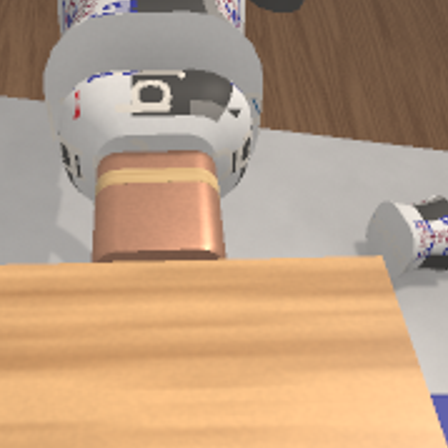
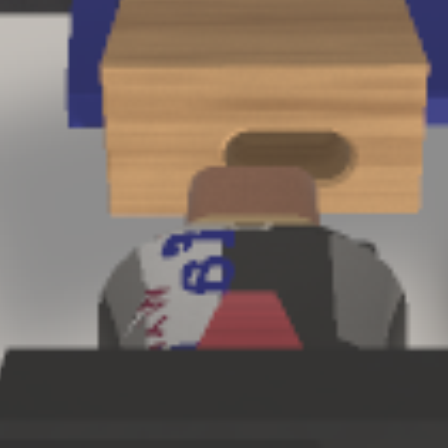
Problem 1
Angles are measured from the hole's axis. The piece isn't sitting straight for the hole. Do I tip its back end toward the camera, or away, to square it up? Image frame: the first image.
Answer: Away

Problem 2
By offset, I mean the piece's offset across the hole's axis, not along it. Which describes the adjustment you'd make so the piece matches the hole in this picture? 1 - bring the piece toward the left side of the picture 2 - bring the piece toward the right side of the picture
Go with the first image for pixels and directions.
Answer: 2

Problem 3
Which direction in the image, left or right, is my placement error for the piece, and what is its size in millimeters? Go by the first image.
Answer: Left, 6 mm

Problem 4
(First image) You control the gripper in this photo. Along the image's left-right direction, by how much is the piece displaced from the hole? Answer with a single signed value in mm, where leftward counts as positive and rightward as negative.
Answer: +6 mm
